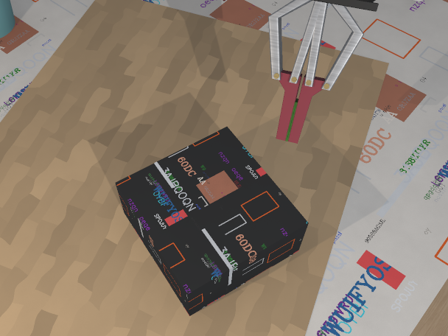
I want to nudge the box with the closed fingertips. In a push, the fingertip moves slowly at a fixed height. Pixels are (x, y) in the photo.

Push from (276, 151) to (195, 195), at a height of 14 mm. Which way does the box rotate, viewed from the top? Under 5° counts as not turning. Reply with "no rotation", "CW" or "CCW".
CCW
